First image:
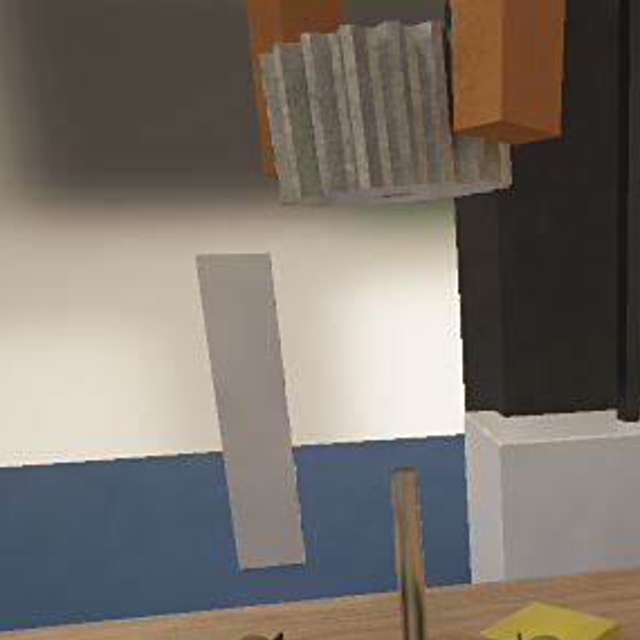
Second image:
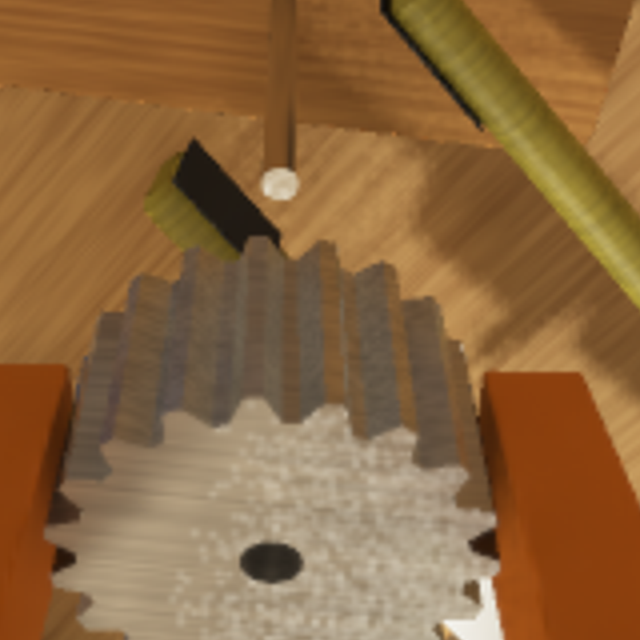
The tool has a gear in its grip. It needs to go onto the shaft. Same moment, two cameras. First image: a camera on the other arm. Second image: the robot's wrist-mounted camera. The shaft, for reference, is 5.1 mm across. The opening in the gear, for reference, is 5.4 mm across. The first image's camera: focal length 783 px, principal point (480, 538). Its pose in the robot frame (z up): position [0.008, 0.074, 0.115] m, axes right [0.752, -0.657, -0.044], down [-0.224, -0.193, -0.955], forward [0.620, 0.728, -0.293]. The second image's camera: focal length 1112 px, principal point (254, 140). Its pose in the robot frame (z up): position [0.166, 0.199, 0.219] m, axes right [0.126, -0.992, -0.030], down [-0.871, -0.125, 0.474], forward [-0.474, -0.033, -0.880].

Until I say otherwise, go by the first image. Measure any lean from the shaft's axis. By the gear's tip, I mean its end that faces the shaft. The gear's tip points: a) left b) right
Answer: b
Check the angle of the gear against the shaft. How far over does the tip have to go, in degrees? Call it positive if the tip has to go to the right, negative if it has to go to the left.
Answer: -3°
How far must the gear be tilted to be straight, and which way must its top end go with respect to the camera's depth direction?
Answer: 3 degrees, top end away from the camera
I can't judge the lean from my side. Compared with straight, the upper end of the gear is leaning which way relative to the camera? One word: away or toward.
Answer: toward
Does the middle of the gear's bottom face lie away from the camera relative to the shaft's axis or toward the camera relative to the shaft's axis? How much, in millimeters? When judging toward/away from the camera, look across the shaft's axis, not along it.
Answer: 3 mm away
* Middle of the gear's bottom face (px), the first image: (397, 195)
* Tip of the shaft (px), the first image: (402, 469)
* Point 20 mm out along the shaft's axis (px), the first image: (394, 357)
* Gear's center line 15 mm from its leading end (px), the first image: (386, 94)
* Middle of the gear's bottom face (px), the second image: (274, 389)
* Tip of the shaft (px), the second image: (280, 184)
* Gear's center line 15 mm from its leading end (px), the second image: (272, 511)
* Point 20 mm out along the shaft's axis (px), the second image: (278, 267)
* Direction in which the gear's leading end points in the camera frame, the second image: [0.03, -0.53, 0.85]
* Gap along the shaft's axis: 46 mm
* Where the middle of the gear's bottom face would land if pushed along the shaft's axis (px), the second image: (279, 161)
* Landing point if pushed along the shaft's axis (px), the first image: (416, 465)
